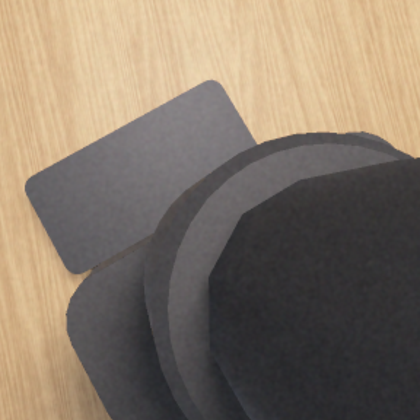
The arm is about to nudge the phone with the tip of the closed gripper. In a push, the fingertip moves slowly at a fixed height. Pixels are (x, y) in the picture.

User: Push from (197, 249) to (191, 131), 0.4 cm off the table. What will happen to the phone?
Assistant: It slides, and turns counterclockwise by about 30° (seen from above).
